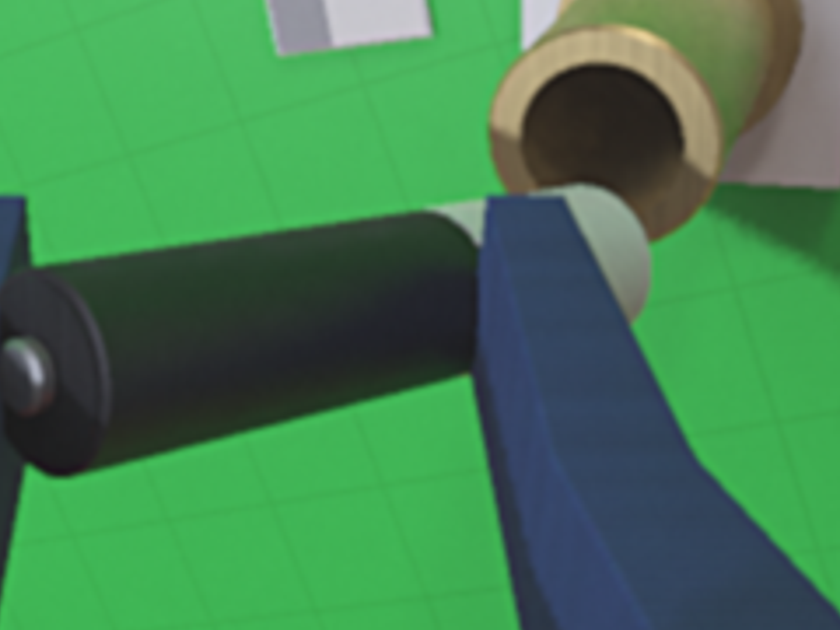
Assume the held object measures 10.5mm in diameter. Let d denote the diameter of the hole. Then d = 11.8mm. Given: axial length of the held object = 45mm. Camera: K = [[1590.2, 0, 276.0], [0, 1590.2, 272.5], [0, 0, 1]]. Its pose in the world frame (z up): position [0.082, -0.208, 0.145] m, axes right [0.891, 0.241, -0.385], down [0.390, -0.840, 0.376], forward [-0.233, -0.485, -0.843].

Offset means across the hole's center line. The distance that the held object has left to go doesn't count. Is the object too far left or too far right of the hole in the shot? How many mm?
Right, 1.7 mm
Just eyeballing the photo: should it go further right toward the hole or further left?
It should go further left.
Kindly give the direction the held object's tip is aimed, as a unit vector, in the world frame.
[0.45, -0.04, -0.89]
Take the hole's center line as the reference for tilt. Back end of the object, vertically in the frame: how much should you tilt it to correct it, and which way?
9.2°, down
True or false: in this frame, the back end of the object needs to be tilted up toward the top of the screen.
False
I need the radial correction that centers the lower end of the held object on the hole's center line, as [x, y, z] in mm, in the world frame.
[-3.0, 4.5, 0.0]
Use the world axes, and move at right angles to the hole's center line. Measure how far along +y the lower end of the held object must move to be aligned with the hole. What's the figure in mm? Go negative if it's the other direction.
+4.5
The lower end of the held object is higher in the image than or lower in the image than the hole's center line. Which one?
Lower
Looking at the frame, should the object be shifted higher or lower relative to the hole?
Higher
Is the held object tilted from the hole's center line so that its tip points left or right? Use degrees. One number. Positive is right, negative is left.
+24.9
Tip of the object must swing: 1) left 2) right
1
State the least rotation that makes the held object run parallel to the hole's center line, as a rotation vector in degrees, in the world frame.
[3, 27, 0]
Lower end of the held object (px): (588, 264)
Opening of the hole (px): (600, 142)
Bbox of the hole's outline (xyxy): [519, 61, 685, 220]
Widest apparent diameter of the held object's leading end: 151 px
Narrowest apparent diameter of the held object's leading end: 122 px
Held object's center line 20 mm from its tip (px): (381, 305)
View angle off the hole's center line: 21.6°
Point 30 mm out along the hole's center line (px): (484, 309)
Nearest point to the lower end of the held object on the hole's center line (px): (568, 188)
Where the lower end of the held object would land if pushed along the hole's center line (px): (618, 213)
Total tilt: 26.8°
